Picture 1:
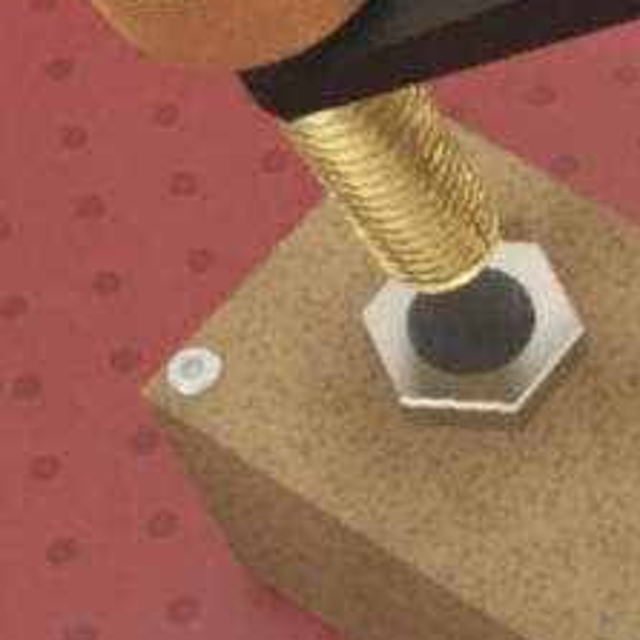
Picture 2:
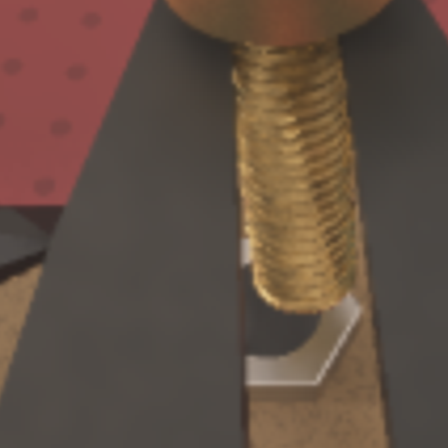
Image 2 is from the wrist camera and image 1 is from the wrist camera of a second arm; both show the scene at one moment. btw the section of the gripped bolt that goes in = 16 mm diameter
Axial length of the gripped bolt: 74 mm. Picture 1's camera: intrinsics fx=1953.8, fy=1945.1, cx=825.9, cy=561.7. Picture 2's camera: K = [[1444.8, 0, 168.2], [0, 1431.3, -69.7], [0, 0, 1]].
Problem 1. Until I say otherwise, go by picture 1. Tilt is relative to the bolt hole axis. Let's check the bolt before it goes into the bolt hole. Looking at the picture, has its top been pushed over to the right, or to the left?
Left
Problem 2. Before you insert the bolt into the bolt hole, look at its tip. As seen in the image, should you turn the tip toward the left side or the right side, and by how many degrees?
The left side, 10 degrees
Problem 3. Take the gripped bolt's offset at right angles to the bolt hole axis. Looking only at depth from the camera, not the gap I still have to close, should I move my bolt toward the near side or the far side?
Toward the near side.
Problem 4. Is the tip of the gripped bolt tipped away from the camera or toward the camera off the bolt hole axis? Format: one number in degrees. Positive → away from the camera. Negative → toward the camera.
3
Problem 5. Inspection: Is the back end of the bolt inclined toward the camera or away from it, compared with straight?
The back end is inclined 3° toward the camera.
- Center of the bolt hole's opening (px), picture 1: [471, 319]
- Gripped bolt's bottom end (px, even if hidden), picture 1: [439, 238]
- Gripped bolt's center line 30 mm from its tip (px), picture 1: [354, 107]
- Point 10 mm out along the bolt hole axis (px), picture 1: [460, 276]
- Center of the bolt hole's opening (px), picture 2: [267, 307]
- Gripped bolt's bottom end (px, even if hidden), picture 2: [304, 273]
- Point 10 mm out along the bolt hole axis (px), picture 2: [264, 276]
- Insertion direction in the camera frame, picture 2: [0.10, 0.67, 0.74]
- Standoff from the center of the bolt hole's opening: 10.4 mm
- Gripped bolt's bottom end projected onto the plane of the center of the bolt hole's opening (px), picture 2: [306, 306]
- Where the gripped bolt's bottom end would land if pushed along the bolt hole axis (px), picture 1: [451, 284]
